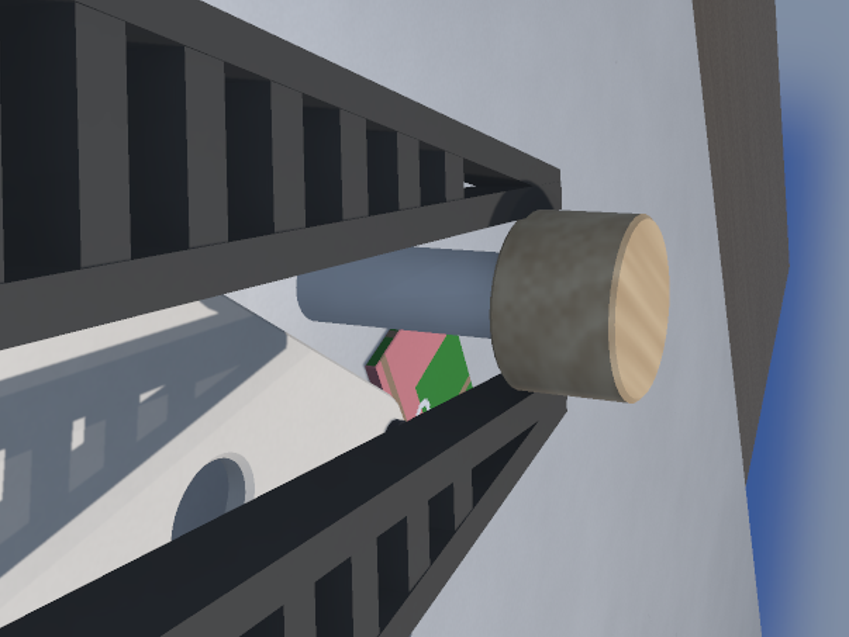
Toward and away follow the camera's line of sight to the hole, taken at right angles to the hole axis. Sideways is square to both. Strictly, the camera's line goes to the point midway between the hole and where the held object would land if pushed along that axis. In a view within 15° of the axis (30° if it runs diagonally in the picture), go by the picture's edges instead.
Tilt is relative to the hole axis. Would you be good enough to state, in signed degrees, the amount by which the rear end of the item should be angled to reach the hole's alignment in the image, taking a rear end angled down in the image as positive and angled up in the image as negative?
+2°

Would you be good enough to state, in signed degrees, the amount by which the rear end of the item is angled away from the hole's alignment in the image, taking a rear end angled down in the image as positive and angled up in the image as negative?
-2°

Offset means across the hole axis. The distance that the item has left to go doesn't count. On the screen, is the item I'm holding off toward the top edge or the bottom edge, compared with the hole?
top

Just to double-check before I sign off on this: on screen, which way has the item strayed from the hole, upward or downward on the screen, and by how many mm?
Upward, 27 mm

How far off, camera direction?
4 mm too far from the camera.

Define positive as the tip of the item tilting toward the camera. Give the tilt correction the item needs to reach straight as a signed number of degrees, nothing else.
3

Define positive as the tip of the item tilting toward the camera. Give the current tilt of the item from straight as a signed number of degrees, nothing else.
-3

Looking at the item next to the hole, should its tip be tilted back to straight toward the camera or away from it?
Its tip should be tilted back toward the camera.
